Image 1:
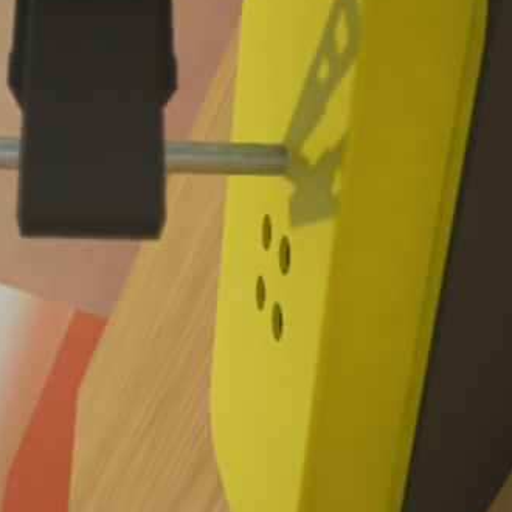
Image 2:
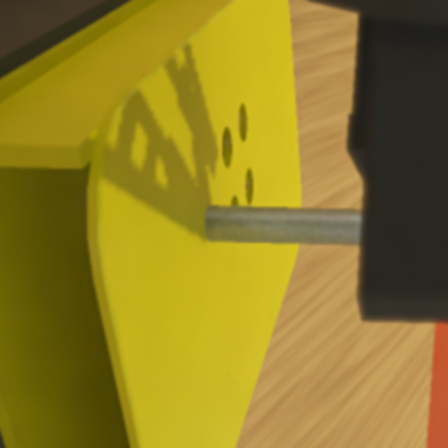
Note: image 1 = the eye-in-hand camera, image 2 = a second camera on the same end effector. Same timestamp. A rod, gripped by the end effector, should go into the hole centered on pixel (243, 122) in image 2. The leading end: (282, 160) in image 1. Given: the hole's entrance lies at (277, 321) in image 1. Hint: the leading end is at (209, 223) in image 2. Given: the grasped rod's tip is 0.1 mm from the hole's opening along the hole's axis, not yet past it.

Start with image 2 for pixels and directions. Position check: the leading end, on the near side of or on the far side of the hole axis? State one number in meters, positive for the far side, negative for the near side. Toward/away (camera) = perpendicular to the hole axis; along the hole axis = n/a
-0.0289
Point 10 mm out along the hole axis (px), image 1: (232, 320)
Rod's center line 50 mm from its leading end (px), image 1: (53, 154)
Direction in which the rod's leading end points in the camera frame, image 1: [1.00, 0.02, 0.02]
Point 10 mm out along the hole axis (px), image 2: (287, 123)
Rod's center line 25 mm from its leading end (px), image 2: (339, 226)
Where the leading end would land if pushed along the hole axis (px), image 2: (209, 223)
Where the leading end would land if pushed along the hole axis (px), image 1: (283, 160)
